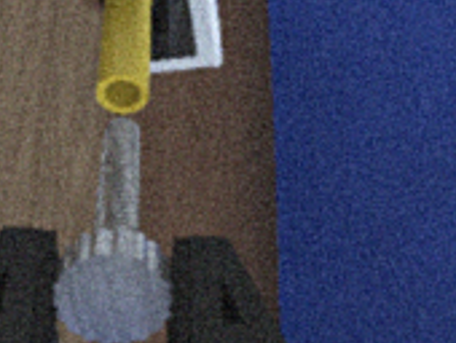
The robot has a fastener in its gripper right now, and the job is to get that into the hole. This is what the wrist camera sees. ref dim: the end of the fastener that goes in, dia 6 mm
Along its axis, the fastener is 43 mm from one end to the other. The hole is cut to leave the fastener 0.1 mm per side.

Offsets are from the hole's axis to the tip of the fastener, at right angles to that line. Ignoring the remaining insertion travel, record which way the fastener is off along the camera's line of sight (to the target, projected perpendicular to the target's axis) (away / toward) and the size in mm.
Away, 4 mm
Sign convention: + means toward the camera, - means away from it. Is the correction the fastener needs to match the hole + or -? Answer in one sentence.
The correction is +.
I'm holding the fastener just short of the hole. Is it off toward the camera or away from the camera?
It's off away from the camera.
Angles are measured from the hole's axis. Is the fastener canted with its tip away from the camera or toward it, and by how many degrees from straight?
Tip away from the camera, 18°
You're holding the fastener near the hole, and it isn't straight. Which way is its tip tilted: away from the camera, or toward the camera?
away
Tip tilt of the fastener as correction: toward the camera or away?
As correction, the tip should be tilted 18° toward the camera.
